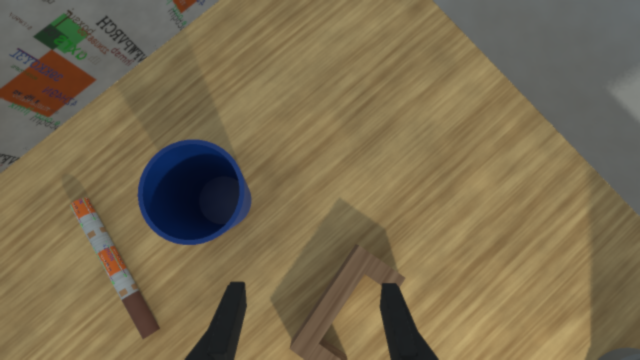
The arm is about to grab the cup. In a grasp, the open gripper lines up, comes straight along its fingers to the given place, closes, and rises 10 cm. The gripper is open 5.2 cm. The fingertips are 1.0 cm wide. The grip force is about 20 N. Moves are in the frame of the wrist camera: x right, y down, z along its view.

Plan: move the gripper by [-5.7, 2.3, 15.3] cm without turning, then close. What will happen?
The fingers miss it, and close on air.

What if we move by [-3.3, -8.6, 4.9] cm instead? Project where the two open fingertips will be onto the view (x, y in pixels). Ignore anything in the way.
[200, 99] and [301, 100]

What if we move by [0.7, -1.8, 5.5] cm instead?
[278, 229] and [377, 230]

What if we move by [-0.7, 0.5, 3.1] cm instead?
[243, 285] and [354, 286]

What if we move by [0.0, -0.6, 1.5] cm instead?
[253, 269] and [374, 270]

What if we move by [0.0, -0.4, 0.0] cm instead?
[246, 283] and [380, 284]

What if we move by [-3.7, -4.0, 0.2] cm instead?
[152, 190] and [285, 192]
